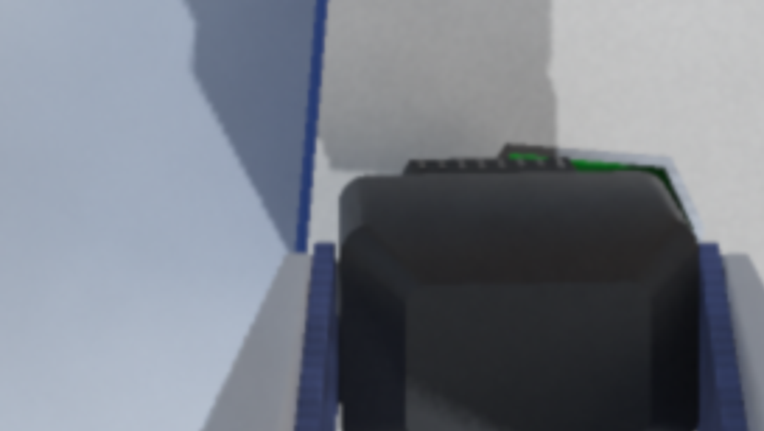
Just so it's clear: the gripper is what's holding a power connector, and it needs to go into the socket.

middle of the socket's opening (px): (582, 232)
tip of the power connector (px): (489, 231)
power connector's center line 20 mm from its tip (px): (509, 297)
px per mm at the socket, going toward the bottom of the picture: 11.6
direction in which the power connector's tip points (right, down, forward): [-0.07, 0.01, 1.00]
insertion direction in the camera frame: [0.00, 0.02, 1.00]

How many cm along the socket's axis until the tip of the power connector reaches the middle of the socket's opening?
Hard to tell when looking along the axis: roughly 0.70 to 2.90 cm. A look from the side would help.
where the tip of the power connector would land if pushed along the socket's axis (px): (488, 201)

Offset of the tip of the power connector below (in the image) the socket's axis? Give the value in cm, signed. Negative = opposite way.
-0.27

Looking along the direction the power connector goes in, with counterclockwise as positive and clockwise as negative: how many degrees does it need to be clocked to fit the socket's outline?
-4.7°

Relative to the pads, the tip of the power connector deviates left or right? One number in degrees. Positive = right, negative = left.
-3.9

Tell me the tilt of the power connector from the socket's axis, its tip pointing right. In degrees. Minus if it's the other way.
-3.9

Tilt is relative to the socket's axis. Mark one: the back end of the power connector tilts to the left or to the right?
right

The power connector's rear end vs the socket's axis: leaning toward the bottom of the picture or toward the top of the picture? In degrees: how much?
0.4 degrees down
